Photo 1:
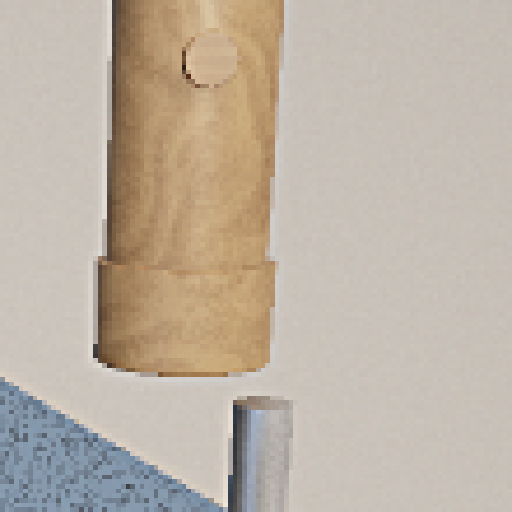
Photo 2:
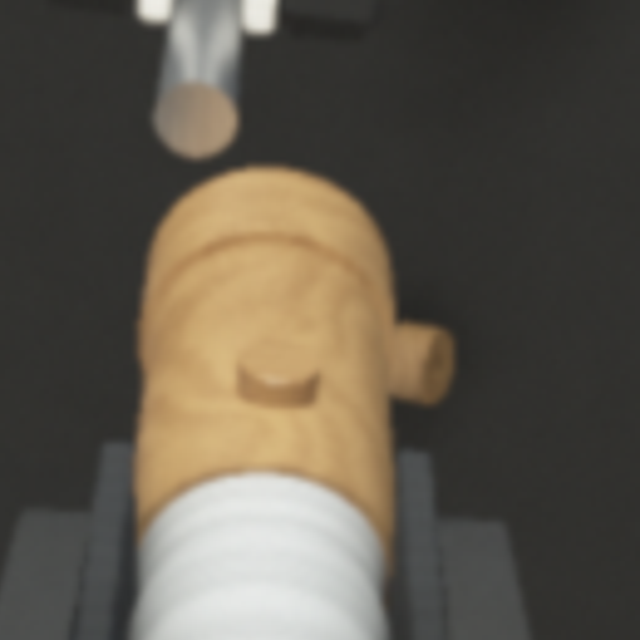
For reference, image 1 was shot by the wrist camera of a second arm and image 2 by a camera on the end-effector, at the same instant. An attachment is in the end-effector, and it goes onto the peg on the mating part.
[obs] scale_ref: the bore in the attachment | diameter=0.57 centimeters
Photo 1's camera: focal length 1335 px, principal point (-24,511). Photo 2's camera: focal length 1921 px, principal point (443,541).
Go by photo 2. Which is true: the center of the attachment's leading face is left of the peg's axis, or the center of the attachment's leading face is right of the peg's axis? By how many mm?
5.6 mm right
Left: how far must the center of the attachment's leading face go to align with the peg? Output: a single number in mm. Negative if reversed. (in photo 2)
5.6
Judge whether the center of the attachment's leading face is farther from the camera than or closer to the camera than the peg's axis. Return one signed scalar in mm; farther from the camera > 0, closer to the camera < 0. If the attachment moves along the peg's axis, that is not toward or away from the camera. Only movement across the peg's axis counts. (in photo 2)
10.3
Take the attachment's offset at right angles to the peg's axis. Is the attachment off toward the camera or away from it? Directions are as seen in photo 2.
away
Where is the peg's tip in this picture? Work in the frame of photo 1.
(263,402)
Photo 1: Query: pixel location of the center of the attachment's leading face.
(180,360)
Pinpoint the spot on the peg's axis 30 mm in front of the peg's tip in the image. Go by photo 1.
(288,39)
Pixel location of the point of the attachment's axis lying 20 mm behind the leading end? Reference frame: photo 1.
(191,140)
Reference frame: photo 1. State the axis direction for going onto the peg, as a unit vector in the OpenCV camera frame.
[0.00, 0.95, 0.30]
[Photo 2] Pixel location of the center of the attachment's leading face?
(270,278)
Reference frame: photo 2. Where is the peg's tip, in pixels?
(195,119)
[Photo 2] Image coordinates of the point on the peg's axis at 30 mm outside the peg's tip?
(170,347)
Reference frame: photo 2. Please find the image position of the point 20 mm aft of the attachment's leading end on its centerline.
(265,435)
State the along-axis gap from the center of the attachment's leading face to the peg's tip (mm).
1.8
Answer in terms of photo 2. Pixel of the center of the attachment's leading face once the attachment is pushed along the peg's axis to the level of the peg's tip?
(270,266)
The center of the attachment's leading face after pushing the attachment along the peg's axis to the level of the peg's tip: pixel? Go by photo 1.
(179,378)
